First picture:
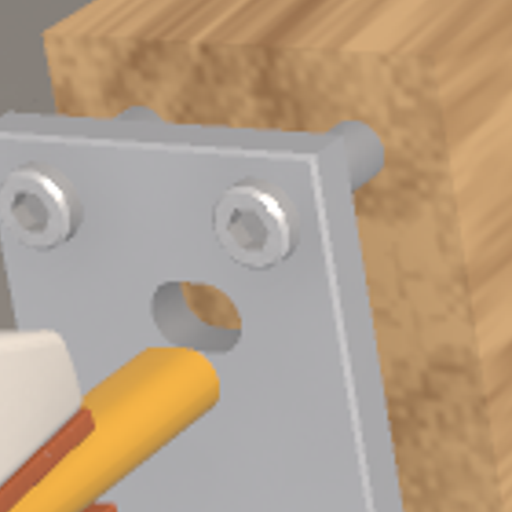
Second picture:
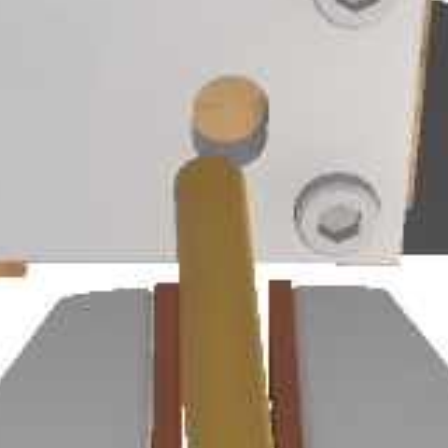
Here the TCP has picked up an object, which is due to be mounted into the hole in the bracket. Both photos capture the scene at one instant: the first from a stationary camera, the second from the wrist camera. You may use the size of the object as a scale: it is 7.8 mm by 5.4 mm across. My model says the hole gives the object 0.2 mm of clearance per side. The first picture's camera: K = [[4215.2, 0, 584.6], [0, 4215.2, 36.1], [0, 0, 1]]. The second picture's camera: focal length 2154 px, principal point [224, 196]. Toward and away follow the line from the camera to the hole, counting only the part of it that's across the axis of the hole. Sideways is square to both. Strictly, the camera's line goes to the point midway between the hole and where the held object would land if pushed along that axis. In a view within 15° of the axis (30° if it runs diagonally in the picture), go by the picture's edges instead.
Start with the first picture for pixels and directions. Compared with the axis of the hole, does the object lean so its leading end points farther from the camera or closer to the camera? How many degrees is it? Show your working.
If it were straight, the object would be seen about 43° from end-on
It's seen about 43° from end-on
Its tail end leans 43 - 43 = 0°
Final answer: 0°

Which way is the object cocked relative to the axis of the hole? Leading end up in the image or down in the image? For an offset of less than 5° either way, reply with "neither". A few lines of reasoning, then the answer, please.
Leading end at [176, 379]
20 mm back along its center line: [25, 496]
If it were straight, that would be at [25, 496]
The difference has a component of 0.0 px up in the image
At about 13.97 px/mm, that's 0.0 / 13.97 = 0.0 mm
Its tail end leans asin(0.0 / 20) = 0° that way
Final answer: neither

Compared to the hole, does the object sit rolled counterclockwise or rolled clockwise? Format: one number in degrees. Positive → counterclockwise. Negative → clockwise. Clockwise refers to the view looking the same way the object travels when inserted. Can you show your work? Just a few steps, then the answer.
Across its leading end, its midline runs from [169, 347] to [184, 412]
Matched to the hole, that would run from [171, 347] to [182, 412]
So it's rolled about 4° counterclockwise
Final answer: 4

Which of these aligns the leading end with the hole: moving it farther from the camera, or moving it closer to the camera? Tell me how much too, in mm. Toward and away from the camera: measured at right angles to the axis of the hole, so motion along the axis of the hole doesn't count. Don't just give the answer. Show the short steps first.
The first picture: leading end at [176, 379], hole at [196, 317]
The second picture: leading end at [210, 199], hole at [230, 122]
Let g be the gap along the axis, d the offset away from the first picture's camera, and s the offset downward in the first picture
s ≈ 2.9 mm
In the first picture it looks 4.0 mm out along the axis: 0.67 g + 0.74 d = 4.0
In the second picture it looks 5.6 mm out along the axis: 0.49 g - 0.77 d + 0.4 s = 5.6
Solving: g = 7.2 mm, d = -1.2 mm
Final answer: farther, 1.2 mm
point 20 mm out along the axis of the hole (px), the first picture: [49, 428]
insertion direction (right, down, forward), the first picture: [0.46, -0.35, 0.81]
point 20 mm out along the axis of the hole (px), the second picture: [243, 263]
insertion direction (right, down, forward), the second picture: [-0.04, -0.51, 0.86]
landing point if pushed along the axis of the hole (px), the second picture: [206, 151]
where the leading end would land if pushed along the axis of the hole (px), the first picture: [228, 340]

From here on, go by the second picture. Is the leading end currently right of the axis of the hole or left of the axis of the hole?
left

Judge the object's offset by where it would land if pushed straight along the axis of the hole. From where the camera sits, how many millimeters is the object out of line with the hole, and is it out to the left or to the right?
2.0 mm, to the left
